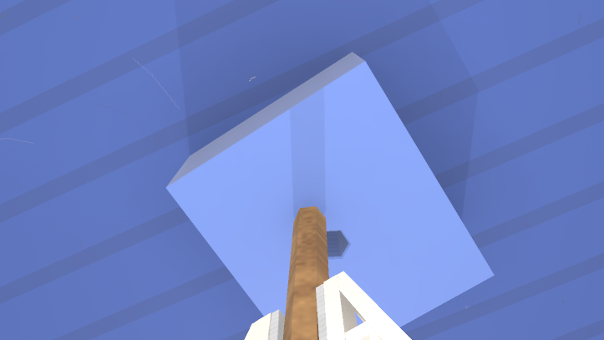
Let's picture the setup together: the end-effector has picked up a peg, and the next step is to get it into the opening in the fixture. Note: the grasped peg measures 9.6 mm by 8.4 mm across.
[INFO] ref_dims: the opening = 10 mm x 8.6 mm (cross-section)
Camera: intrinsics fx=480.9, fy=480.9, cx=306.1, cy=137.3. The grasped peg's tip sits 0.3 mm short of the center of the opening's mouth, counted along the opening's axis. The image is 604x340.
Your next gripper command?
Tilt the peg's rear end 2° right, pivoting on its leading end. Roll it 5° clockwise, as seen from its rear end. Shift the peg 6.0 mm right and 9.4 mm to the far side. Then slide it straight in.
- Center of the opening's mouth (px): (332, 244)
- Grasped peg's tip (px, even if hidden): (309, 219)
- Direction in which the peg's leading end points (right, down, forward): [0.01, -0.27, 0.96]
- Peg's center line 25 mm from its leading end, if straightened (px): (312, 260)
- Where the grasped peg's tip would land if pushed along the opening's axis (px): (309, 218)
